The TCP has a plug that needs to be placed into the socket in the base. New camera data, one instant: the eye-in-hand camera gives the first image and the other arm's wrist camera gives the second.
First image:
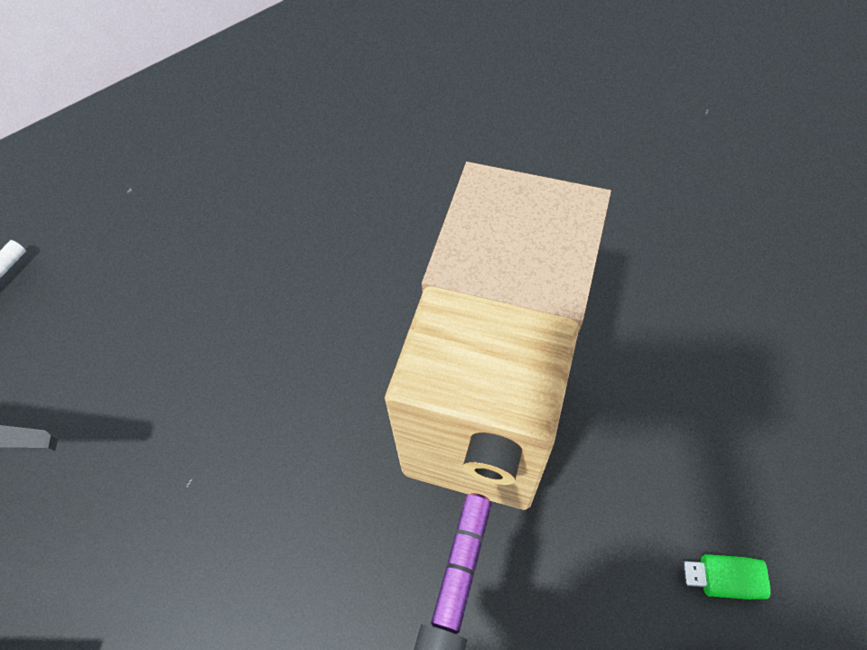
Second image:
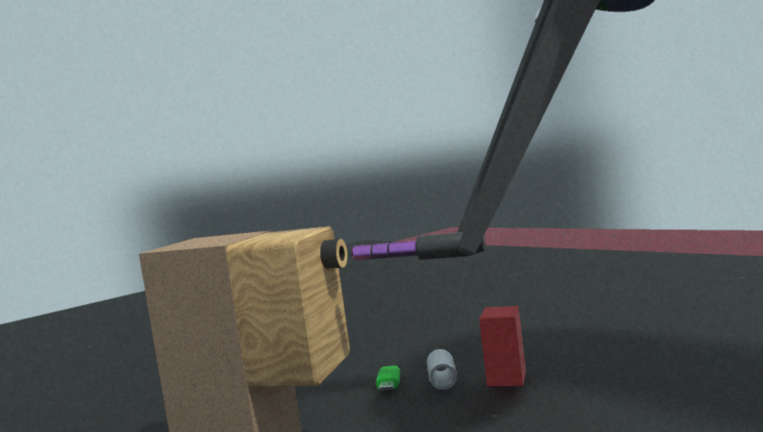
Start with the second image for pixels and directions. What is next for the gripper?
Shift the plug 0.5 mm up in the image and 0.6 mm away from the camera. Then guide it straight in.
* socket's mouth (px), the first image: [488, 473]
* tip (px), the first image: [479, 496]
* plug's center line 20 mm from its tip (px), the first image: [456, 584]
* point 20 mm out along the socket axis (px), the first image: [466, 558]
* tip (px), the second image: [353, 253]
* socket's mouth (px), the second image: [341, 253]
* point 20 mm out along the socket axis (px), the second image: [384, 249]
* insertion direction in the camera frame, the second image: [-0.95, 0.10, 0.31]
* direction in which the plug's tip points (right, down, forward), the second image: [-0.95, 0.10, 0.31]
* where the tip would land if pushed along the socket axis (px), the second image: [341, 254]
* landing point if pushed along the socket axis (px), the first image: [485, 473]
